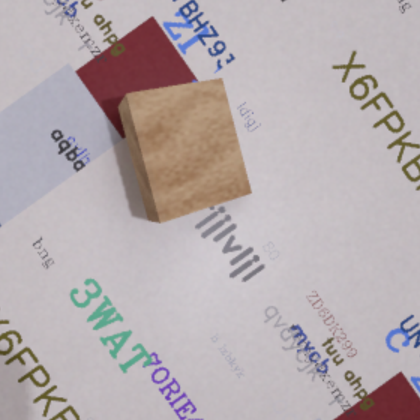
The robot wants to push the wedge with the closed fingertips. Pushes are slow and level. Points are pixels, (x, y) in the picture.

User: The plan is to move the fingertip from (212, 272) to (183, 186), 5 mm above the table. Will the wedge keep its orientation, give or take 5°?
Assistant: Yes
